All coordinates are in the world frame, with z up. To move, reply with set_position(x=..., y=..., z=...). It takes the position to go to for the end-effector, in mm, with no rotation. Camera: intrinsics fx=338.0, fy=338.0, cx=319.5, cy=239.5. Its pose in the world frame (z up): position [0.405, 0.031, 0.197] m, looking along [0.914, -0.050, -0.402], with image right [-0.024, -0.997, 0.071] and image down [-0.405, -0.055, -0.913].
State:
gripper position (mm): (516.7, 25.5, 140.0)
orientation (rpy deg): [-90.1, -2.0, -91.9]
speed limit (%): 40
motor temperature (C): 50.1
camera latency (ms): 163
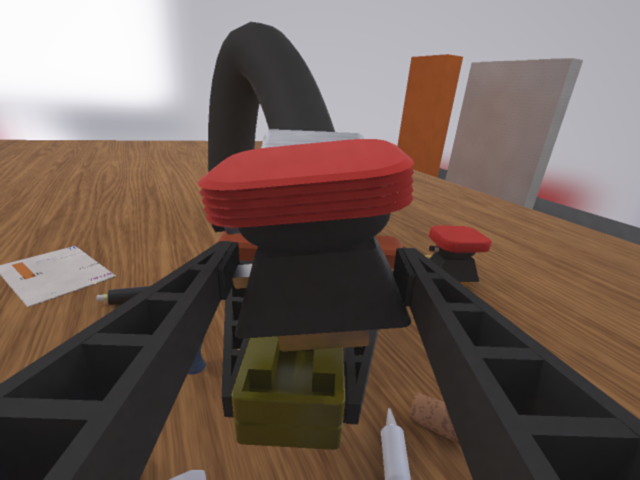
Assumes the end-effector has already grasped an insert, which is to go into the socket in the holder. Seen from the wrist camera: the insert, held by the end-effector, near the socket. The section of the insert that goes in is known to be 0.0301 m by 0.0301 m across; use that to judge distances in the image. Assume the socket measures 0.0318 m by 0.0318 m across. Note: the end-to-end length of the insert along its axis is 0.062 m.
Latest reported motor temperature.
50.1 C
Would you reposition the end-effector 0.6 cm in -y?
set_position(x=516.7, y=19.5, z=140.0)
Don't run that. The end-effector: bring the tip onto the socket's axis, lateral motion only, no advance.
set_position(x=511.7, y=36.9, z=139.6)
